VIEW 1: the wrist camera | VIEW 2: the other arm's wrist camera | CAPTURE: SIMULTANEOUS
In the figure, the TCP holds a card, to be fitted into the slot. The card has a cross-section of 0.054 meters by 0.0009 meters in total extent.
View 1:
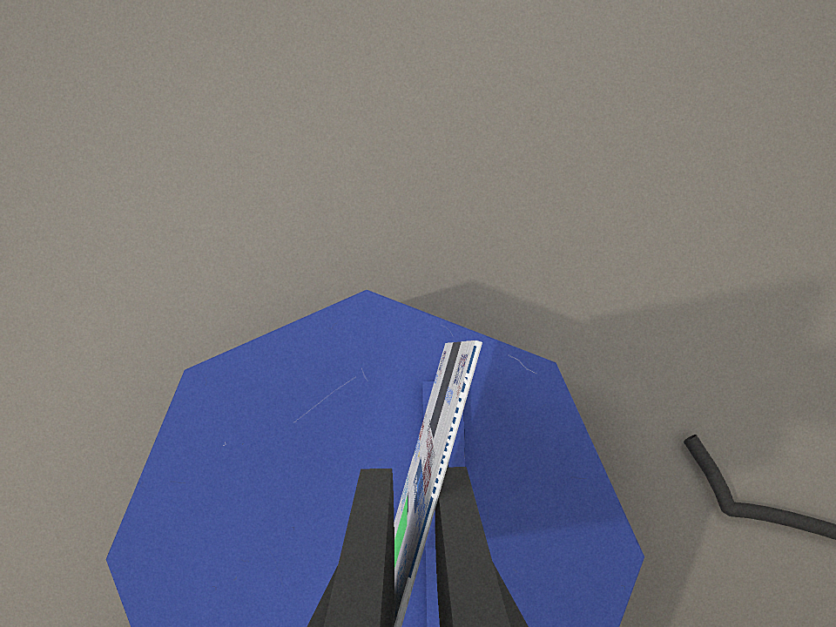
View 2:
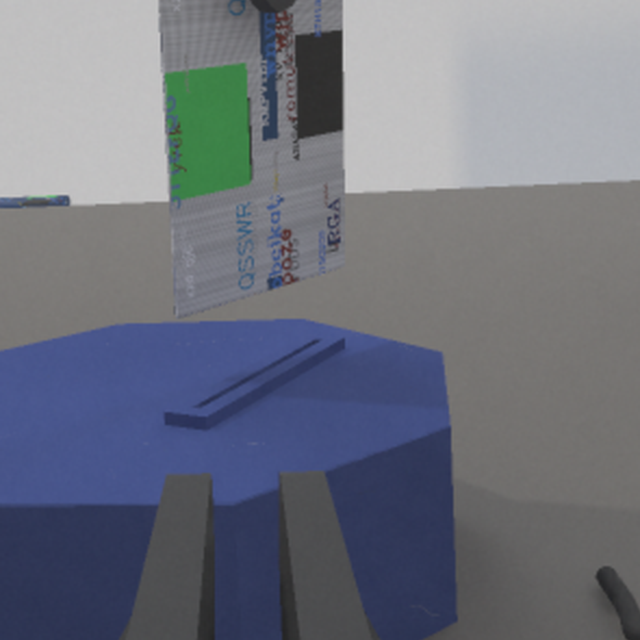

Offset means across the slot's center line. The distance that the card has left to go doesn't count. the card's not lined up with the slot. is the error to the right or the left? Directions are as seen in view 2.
to the right
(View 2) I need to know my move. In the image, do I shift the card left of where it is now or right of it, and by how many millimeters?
Left of it, 2 mm
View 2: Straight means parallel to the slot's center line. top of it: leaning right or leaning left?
right
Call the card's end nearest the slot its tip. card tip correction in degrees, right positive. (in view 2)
1.7
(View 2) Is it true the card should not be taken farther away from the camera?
Yes
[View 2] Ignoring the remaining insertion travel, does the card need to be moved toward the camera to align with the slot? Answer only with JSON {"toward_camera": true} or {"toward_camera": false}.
{"toward_camera": true}
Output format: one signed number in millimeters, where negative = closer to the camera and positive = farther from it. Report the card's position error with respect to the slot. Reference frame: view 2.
15
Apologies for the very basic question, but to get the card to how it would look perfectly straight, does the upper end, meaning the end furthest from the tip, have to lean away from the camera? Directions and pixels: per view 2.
Yes
